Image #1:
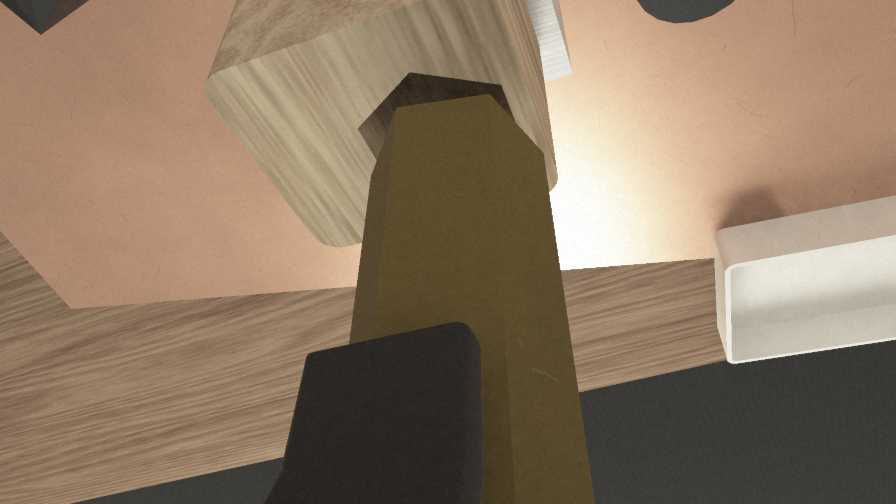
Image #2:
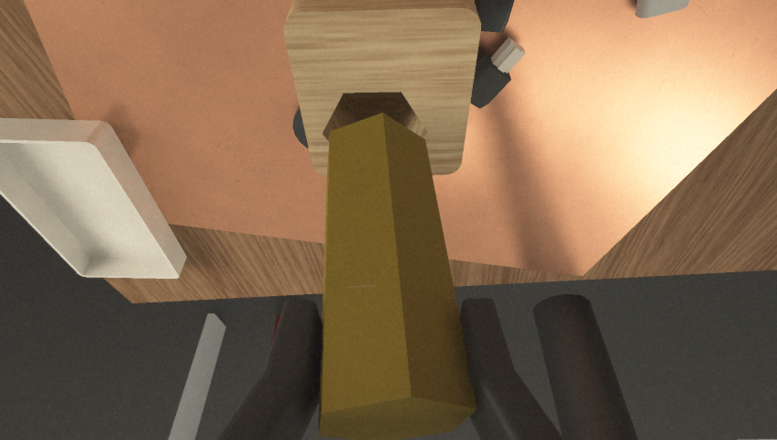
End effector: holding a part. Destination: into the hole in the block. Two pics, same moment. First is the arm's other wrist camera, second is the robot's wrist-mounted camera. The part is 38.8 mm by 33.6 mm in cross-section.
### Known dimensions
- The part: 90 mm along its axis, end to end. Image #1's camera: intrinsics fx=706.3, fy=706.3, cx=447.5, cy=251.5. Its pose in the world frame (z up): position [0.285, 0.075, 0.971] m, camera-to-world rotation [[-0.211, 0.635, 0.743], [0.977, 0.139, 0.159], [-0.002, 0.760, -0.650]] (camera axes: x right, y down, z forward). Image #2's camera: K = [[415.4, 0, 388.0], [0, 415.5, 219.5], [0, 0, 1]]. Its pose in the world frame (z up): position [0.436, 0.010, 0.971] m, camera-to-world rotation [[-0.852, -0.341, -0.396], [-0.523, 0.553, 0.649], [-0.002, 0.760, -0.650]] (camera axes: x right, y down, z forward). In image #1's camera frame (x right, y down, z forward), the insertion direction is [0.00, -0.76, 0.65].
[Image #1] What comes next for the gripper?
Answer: Tilt the part's tail end 4 degrees to the far side, pivoting on its leading end. Roll it 19 degrees clockwise, as seen from its tail end. Shift the part 3 mm left and 1 mm to the far side. Then slide it straight in.
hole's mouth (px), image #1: (443, 139)
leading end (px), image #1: (455, 164)
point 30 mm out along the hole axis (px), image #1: (442, 236)
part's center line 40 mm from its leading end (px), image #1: (456, 301)
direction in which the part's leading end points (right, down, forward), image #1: [0.01, -0.71, 0.70]
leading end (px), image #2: (374, 156)
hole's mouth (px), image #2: (374, 132)
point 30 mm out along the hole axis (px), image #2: (372, 189)
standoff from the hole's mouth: 10 mm
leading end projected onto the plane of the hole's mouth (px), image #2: (375, 139)
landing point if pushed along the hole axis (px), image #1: (455, 135)
